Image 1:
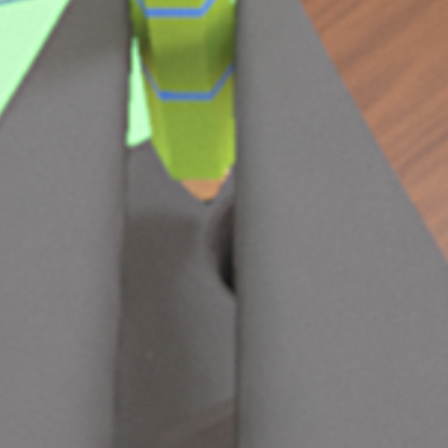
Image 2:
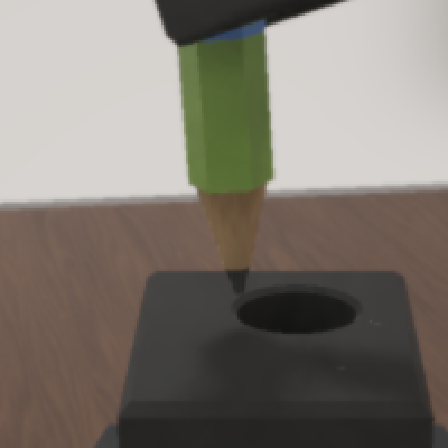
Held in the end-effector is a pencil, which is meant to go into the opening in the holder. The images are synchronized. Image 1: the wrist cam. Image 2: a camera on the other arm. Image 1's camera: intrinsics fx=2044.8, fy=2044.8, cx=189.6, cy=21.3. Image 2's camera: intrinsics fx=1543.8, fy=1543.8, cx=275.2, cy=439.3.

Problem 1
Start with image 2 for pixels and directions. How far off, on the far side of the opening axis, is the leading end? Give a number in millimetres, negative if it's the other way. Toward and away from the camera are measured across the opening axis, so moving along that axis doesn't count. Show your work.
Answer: Image 2: leading end at [239, 293], opening at [296, 308]
Image 1: leading end at [206, 201], opening at [276, 244]
Let g be the gap along the axis, d the offset away from image 2's camera, and s the offset to the right in image 2
s ≈ -6.3 mm
In image 2 it looks 1.6 mm out along the axis: 0.93 g + 0.37 d + 0.01 s = 1.6
In image 1 it looks -6.6 mm across the axis (right is positive): 0.92 d + 0.4 s = -6.6
Solving: g = 3.6 mm, d = -4.4 mm
=> -4.4
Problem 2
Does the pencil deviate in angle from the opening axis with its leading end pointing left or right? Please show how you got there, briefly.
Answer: Leading end at [239, 293]
20 mm back along its center line: [226, 108]
If it were straight, that would be at [237, 110]
The difference has a component of 11.2 px left
At about 9.77 px/mm, that's 11.2 / 9.77 = 1.1 mm
Its rear end leans asin(1.1 / 20) = 3° that way, so its leading end points right
=> Right
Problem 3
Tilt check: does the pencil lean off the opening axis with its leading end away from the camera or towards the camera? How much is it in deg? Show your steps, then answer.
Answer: Leading end at [239, 293]
20 mm back along its center line: [226, 108]
If it were straight, that would be at [237, 110]
The difference has a component of 1.8 px away from the camera
At about 2.51 px/mm, that's 1.8 / 2.51 = 0.7 mm
Its rear end leans asin(0.7 / 20) = 2° that way, so its leading end points towards the camera
=> 2 degrees towards
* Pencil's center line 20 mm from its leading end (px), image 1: [193, 102]
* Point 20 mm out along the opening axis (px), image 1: [269, 164]
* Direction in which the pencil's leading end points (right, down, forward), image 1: [0.07, 0.53, 0.85]
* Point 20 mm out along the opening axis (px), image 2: [297, 132]
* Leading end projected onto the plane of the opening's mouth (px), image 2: [239, 323]
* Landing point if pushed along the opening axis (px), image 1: [208, 214]
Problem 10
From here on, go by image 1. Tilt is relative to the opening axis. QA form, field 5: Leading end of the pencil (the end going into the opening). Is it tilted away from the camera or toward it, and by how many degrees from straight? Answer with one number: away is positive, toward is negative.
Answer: -4°
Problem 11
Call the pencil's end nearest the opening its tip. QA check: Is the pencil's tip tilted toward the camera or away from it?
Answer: The tip is tilted 4° toward the camera.
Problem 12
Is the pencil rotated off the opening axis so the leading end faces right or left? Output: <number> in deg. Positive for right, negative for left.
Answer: -1
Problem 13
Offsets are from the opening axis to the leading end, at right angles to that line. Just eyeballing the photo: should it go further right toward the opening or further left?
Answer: It should go further right.
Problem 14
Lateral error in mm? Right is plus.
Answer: -6.5 mm
